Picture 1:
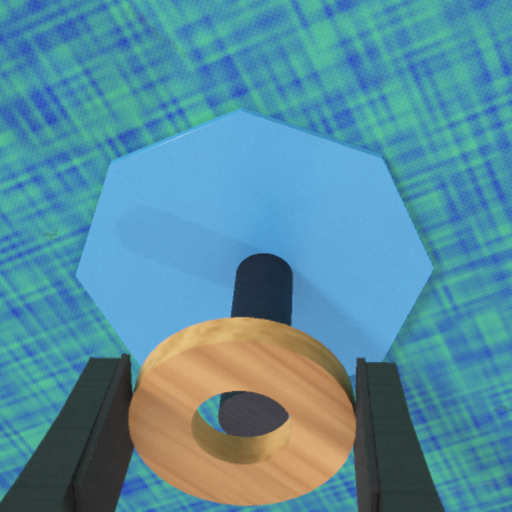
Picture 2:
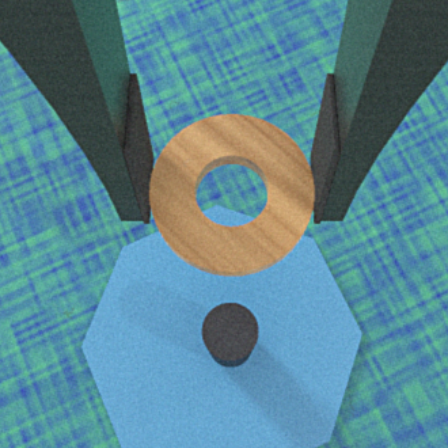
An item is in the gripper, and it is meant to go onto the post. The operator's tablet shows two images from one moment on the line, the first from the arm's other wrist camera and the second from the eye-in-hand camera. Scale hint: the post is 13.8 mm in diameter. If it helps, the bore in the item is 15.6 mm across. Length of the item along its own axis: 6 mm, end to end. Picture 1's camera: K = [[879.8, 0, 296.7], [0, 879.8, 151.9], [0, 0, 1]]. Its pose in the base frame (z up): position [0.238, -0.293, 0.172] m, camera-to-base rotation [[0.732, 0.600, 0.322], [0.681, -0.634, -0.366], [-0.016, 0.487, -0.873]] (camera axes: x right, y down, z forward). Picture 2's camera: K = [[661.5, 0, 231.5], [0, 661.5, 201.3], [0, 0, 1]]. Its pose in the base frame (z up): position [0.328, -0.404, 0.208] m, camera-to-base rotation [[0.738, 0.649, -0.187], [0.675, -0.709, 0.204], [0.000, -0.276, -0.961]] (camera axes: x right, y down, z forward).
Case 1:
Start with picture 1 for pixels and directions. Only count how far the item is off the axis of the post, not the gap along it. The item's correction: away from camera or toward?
Away from the camera.
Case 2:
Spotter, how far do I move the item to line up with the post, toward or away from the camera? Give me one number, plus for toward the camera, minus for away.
-26.7 mm
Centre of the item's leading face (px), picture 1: (244, 401)
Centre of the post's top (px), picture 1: (253, 418)
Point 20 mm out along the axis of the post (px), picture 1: (246, 504)
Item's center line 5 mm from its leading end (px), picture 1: (242, 425)
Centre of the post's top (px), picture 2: (230, 331)
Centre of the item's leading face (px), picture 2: (231, 197)
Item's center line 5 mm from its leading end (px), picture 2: (231, 191)
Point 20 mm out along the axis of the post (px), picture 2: (230, 322)
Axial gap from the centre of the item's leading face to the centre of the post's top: 22.3 mm
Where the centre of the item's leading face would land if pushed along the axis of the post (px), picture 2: (231, 222)
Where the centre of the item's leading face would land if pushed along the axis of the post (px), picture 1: (253, 310)
